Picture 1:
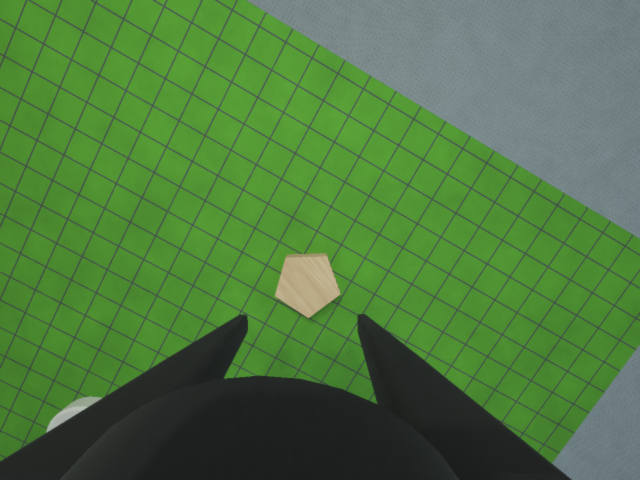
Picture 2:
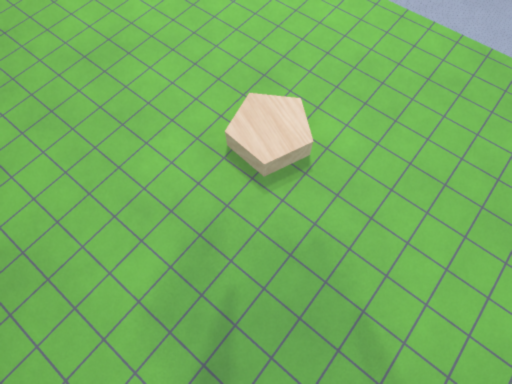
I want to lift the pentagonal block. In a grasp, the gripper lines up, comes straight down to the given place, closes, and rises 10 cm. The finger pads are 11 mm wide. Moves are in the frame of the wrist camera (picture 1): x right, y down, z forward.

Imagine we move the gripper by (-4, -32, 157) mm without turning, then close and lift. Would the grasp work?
Yes
